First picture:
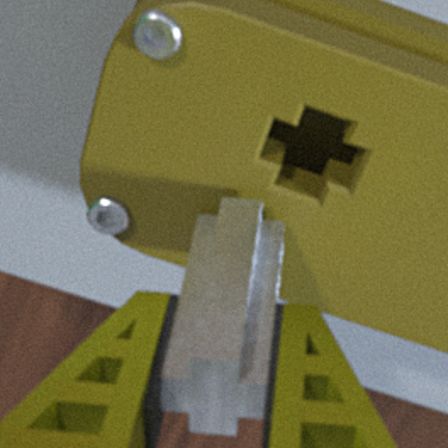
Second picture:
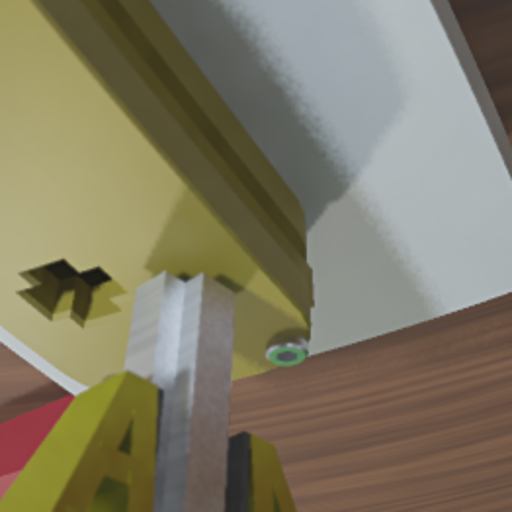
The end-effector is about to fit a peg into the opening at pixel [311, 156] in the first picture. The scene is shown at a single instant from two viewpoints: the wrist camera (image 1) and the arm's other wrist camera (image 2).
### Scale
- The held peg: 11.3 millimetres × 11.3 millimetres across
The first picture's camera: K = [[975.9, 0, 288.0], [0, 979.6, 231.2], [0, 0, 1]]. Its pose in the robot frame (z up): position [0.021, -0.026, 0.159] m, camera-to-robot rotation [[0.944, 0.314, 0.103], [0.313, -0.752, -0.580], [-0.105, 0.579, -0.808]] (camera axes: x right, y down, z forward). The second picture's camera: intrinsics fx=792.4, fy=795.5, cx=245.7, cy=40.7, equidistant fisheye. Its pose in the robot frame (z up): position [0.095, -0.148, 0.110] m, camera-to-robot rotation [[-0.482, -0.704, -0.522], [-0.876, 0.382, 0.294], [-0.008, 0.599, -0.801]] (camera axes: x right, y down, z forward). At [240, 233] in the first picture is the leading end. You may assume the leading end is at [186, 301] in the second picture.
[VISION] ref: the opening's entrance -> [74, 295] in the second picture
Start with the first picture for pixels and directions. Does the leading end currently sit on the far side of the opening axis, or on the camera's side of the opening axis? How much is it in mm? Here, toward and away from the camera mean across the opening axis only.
13 mm to the far side
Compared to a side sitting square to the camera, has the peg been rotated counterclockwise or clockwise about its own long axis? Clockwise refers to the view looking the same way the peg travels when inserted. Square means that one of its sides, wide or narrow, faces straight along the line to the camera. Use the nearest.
counterclockwise
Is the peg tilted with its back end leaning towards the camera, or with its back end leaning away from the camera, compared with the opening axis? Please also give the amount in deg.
0°
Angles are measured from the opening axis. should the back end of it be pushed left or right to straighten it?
left
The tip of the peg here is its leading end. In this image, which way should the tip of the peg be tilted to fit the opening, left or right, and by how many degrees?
Right, 3 degrees
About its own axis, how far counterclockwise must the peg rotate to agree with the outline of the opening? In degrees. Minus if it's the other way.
-15
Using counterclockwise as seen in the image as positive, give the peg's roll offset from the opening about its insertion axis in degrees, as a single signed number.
15
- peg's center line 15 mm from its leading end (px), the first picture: [228, 308]
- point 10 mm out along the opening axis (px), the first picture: [304, 201]
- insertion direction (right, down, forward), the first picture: [0.10, -0.58, 0.81]
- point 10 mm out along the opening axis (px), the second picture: [62, 363]
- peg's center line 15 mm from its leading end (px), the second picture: [175, 410]
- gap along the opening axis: 2 mm
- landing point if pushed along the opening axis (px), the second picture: [187, 290]
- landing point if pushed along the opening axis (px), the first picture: [242, 226]
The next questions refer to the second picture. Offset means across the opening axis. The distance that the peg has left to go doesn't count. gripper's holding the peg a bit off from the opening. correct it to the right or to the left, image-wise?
to the left
